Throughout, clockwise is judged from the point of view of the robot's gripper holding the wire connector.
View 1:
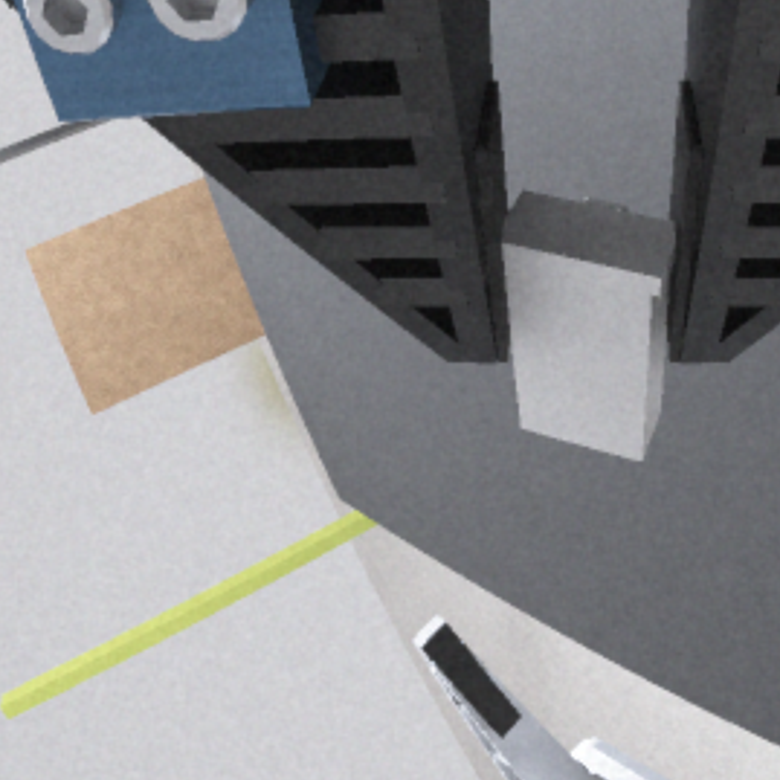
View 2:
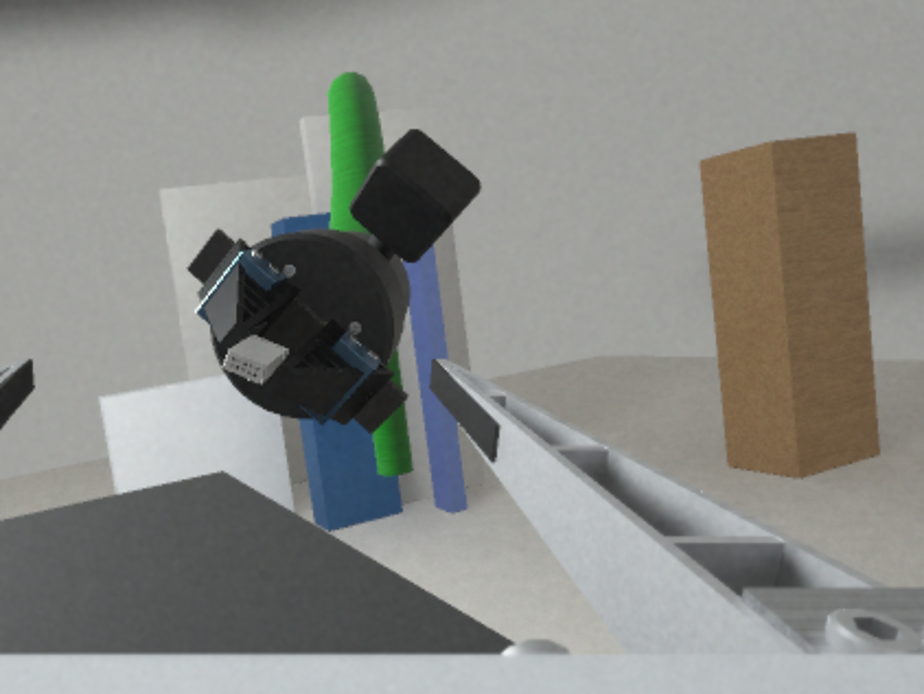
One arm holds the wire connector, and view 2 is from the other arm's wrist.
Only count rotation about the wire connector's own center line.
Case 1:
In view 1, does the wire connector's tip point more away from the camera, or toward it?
away
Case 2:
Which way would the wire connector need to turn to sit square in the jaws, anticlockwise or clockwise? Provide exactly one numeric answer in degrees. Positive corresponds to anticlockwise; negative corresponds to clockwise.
19
